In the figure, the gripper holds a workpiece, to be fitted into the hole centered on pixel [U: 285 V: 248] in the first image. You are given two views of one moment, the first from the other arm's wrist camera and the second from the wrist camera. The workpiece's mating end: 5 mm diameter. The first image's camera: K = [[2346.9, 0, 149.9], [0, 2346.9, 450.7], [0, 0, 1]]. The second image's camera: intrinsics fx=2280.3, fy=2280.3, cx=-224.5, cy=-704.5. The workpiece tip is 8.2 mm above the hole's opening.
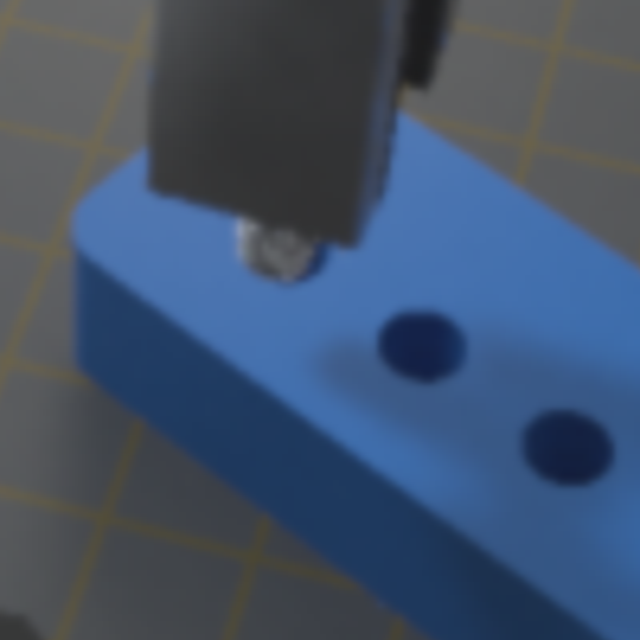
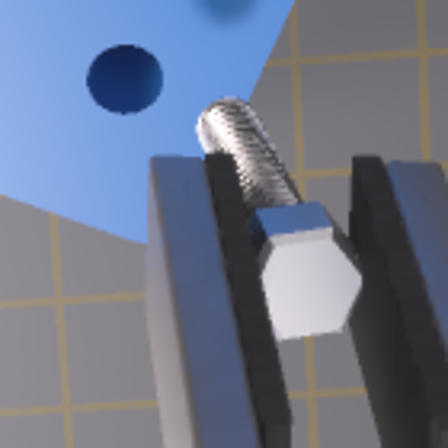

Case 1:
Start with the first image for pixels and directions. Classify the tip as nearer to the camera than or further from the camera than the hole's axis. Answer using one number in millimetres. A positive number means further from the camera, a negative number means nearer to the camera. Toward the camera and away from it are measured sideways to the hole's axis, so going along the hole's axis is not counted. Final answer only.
-6.9

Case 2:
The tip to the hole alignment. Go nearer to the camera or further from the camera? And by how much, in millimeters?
further, 6.9 mm

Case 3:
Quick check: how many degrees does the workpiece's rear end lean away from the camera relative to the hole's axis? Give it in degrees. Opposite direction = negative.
-5
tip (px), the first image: (275, 250)
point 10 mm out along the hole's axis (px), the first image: (296, 153)
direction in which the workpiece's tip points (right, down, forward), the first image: [-0.04, 0.48, 0.88]
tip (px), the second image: (227, 124)
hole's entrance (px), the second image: (125, 79)
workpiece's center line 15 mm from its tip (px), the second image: (281, 233)
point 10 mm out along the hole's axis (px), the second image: (141, 149)
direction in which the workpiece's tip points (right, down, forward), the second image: [-0.06, -0.16, 0.99]
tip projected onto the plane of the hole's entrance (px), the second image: (210, 68)
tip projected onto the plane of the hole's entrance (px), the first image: (266, 326)
